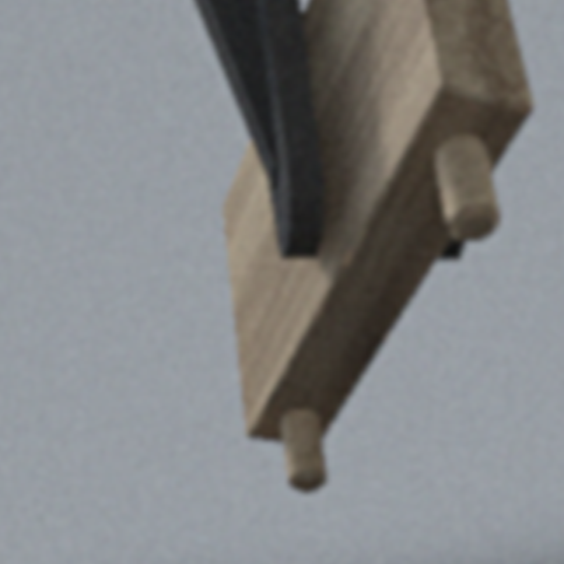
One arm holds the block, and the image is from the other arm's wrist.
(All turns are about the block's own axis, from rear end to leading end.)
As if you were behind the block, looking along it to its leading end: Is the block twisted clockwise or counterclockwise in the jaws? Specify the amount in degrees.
counterclockwise, 14°

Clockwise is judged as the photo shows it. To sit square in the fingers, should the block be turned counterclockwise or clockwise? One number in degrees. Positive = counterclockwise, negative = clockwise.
+14

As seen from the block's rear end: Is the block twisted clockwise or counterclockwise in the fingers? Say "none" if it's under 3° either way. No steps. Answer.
counterclockwise
